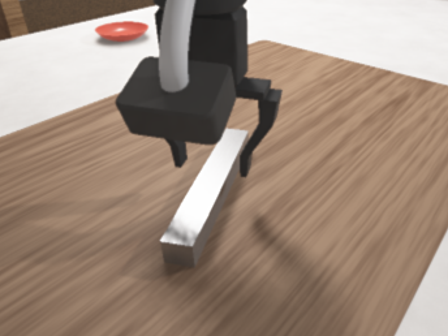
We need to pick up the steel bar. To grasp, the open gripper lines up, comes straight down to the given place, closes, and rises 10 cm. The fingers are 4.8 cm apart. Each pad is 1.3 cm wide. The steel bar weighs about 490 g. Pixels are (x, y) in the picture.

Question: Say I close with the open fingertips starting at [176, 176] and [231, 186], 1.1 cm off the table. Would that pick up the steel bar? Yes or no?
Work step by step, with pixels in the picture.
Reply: Way in: clear.
The fingers overlap it by 0.9 cm from their tips.
Width at the pads: 2.1 cm
Once gripped, the pads press on it head-on.
Weight: about 490 g
Center of mass: [213, 185], 0.1 cm horizontally from the middle of where it's gripped
The pads can hold that.
Answer: Yes
